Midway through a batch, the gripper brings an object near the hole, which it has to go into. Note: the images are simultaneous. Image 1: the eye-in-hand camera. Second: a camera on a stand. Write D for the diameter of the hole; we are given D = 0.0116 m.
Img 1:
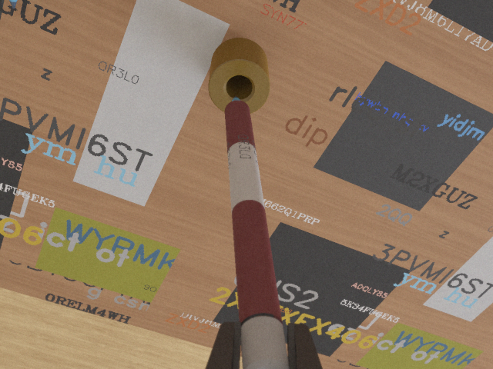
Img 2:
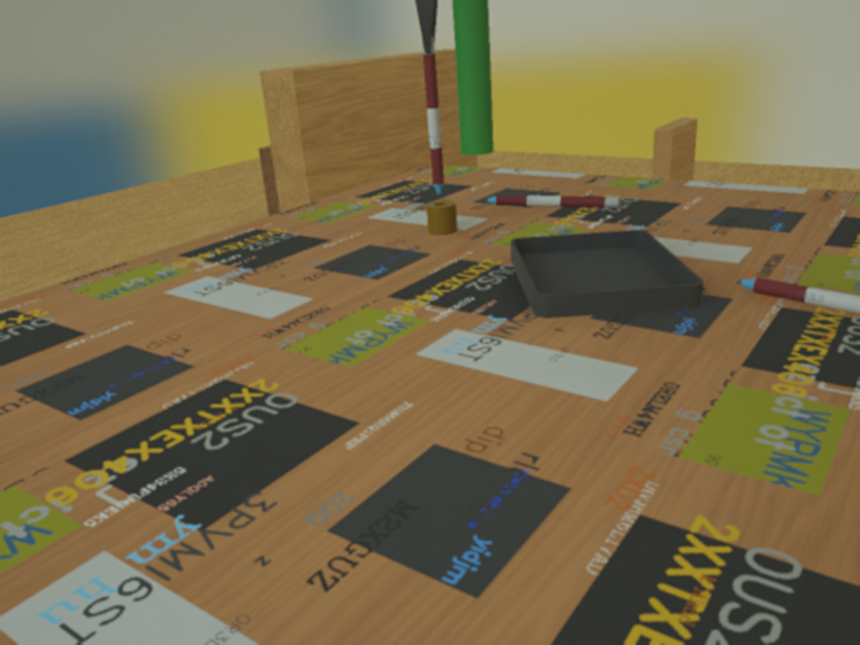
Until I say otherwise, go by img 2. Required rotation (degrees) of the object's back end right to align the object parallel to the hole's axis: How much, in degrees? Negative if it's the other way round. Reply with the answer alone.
1
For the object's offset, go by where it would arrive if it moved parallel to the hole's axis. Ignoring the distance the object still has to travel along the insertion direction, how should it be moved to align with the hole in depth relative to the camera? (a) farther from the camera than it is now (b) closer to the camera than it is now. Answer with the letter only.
b
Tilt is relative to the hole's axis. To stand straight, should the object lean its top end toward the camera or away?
away
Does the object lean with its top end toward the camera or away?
toward
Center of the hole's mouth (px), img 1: x=239, y=88
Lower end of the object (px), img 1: x=235, y=97
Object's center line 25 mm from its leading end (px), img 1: x=238, y=126
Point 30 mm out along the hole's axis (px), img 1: x=238, y=123
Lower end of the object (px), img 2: x=439, y=197
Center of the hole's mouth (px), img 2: x=441, y=203
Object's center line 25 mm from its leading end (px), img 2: x=437, y=169
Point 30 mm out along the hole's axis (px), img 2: x=439, y=169
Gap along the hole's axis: 5.5 mm
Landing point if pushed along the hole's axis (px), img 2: x=440, y=203
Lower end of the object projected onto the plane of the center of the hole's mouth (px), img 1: x=235, y=91
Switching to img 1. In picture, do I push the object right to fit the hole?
Yes
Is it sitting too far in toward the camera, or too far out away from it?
Too far out away from it
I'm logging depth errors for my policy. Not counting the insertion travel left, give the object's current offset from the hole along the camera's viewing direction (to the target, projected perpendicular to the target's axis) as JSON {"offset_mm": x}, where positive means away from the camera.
{"offset_mm": 1.4}
